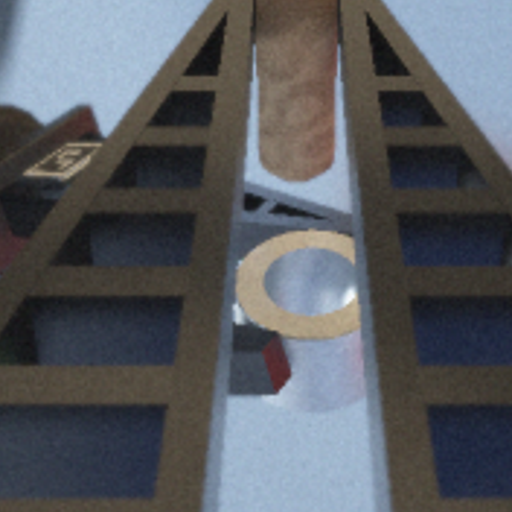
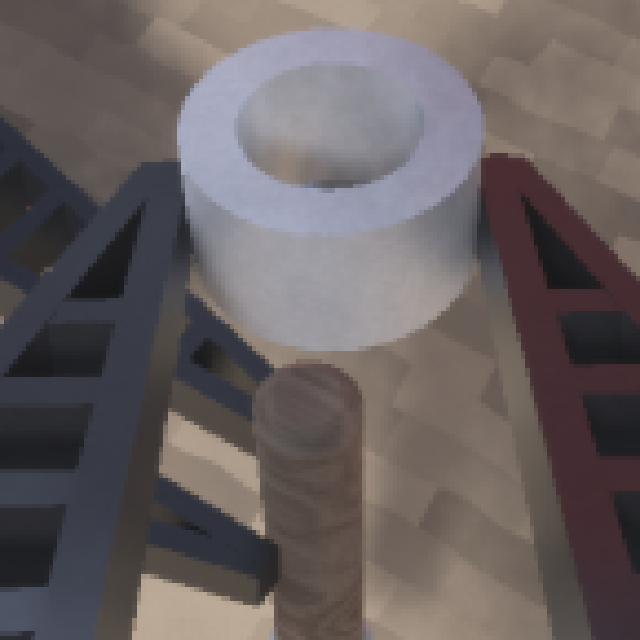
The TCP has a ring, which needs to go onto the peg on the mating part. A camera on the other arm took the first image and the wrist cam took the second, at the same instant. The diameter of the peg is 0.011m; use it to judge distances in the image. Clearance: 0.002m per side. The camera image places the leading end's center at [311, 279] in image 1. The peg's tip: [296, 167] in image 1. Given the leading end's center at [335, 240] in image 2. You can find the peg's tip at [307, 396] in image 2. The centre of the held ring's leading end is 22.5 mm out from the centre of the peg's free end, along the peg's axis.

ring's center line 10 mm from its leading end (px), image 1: [312, 330]
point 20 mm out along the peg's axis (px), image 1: [296, 277]
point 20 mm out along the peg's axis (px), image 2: [300, 267]
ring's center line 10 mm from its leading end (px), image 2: [331, 158]
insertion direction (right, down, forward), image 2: [0.01, 0.72, 0.69]
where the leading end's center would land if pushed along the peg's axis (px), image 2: [338, 388]
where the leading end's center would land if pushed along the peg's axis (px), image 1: [312, 158]

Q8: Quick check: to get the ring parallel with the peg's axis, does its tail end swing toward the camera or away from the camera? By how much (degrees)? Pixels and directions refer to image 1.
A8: 1.7 degrees away

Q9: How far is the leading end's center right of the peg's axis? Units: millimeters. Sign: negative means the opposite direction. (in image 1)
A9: +2.3

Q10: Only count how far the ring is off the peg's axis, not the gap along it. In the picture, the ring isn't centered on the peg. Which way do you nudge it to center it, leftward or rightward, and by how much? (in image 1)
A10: Leftward, 2.3 mm

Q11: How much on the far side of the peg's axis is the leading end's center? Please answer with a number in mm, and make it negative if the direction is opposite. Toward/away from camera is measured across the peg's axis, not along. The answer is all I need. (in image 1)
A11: +2.2
